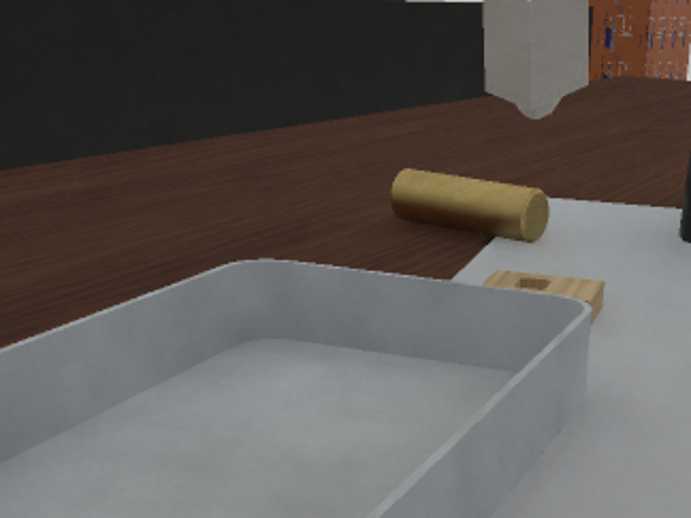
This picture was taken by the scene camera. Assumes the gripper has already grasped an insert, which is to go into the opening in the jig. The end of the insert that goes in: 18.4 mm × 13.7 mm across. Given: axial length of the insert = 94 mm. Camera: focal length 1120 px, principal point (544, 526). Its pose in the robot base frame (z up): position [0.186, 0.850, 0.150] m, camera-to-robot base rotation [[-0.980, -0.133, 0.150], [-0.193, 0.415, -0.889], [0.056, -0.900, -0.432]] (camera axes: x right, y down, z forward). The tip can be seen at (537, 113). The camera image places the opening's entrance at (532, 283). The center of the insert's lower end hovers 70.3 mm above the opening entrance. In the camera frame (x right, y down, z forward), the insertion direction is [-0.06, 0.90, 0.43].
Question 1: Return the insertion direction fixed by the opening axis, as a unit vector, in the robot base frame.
[0.00, 0.00, -1.00]
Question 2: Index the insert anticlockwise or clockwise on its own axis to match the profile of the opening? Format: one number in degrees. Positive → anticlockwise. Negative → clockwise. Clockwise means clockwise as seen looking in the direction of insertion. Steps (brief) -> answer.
Across its tip, its midline runs from (531, 110) to (544, 116)
Matched to the opening, that would run from (528, 112) to (547, 114)
So it's rolled about 33° clockwise
Final answer: 33
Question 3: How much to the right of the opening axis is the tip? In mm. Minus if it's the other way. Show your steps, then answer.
Tip at (537, 113), opening at (532, 283)
Gap along the axis ≈ 70.3 mm
Pushed straight in, it lands at (529, 284)
Its miss has a component of 3.4 px to the left
Scale that way ≈ 2.3 px/mm
Offset = 3.4 / 2.3 = 1.5 mm
Final answer: -1.5
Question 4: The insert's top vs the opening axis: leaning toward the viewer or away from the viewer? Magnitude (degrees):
19 degrees toward
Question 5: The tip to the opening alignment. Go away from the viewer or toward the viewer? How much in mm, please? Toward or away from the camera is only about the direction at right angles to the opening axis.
Unclear from this view: probably between 2.0 mm toward and 15.0 mm away. I'd look again from closer, or from another side.
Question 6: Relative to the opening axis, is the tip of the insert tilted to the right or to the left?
right
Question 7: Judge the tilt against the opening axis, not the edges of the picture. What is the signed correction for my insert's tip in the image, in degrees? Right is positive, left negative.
-4°
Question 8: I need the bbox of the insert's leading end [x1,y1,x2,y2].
[521, 106, 553, 120]
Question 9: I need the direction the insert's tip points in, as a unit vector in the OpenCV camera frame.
[0.01, 0.71, 0.70]
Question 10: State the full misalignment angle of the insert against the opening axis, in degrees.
19
